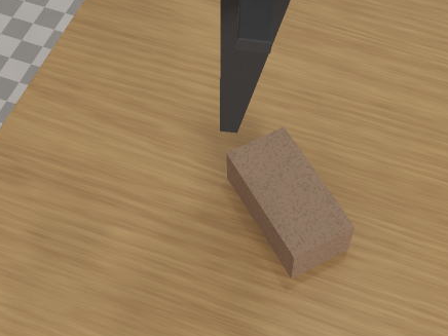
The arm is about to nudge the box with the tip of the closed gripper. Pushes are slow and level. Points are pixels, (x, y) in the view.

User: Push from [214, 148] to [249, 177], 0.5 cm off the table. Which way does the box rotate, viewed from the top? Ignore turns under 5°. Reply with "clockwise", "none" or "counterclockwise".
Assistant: none
